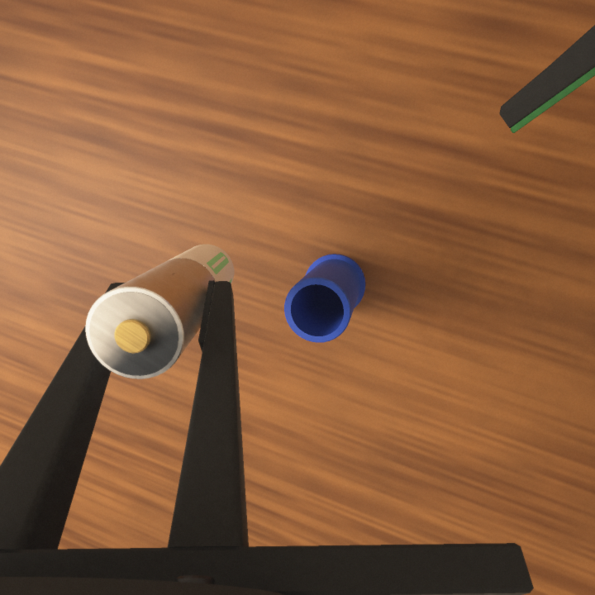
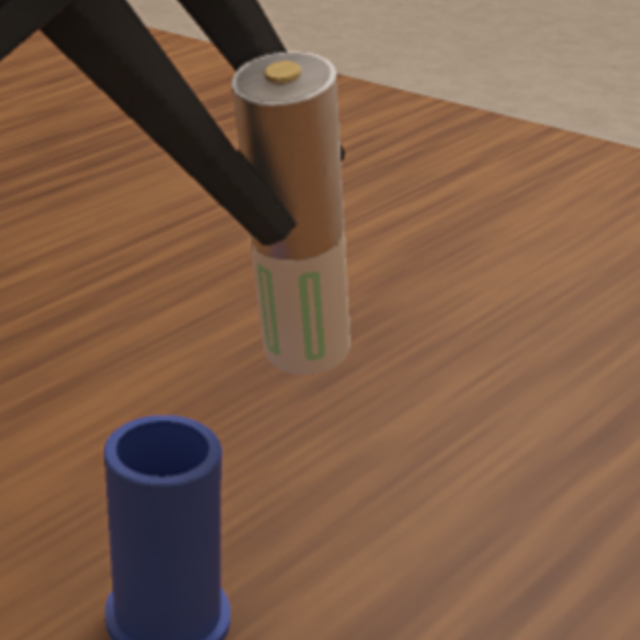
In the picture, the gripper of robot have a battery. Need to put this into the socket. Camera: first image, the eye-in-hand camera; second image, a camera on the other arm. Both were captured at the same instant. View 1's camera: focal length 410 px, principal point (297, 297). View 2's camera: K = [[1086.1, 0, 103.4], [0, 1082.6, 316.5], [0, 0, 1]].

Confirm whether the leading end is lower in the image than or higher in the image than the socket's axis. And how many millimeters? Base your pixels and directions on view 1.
14.2 mm higher
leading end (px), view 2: (306, 346)
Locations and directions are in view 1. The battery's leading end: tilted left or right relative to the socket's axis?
left
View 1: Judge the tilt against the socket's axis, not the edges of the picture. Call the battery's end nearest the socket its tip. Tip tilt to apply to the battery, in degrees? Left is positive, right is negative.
-13°
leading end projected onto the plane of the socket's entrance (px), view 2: (305, 380)
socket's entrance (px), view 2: (162, 447)
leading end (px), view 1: (207, 270)
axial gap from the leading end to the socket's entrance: 8.8 mm
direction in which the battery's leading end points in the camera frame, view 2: [0.18, 0.75, 0.64]
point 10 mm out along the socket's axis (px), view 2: (161, 406)
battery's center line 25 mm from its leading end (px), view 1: (188, 287)
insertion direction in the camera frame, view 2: [0.05, 0.87, 0.50]
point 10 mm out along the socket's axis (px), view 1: (311, 318)
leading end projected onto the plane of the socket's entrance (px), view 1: (217, 266)
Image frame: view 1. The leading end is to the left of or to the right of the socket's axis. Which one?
left
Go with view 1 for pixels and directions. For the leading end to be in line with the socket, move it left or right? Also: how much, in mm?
36.3 mm right
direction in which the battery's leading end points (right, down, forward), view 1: [0.00, -0.25, 0.97]
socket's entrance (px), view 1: (316, 310)
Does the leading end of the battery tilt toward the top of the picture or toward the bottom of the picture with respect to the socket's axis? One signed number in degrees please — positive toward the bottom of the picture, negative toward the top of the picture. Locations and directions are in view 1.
-1
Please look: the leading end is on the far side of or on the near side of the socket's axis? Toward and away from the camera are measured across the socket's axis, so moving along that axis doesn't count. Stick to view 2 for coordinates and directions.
far side
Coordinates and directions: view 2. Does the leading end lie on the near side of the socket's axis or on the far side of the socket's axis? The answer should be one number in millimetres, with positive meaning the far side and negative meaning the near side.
25.6
